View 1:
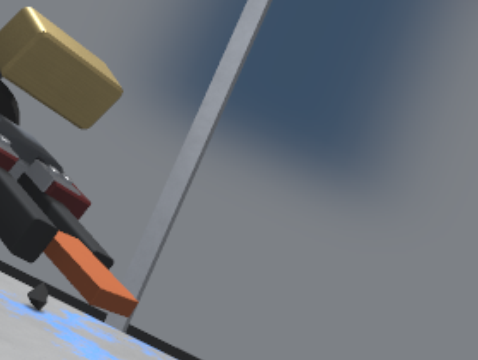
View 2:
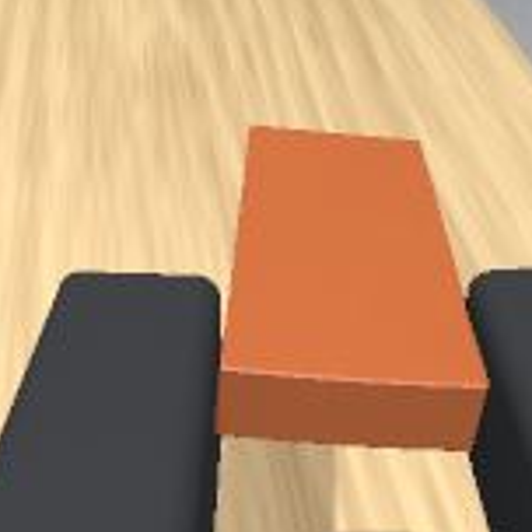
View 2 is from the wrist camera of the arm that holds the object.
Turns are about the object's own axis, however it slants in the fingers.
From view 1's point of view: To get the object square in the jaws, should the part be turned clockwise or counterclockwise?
clockwise

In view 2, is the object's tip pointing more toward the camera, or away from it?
away

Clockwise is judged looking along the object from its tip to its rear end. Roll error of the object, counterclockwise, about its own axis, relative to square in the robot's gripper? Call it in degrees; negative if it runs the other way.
5.7

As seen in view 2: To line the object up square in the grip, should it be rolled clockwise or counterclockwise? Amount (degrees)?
counterclockwise, 5.7°

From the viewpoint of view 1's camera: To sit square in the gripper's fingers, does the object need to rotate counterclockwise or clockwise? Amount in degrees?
clockwise, 5.7°
